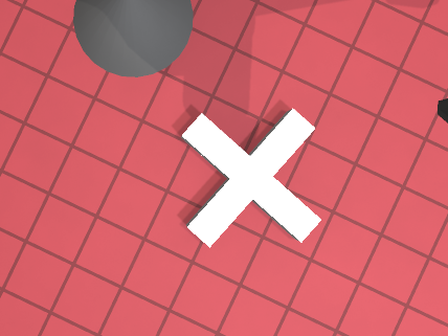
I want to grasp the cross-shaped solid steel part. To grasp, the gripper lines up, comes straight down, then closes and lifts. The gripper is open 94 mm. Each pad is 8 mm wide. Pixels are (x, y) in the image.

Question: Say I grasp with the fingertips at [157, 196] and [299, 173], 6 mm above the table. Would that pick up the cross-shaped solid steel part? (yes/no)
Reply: yes
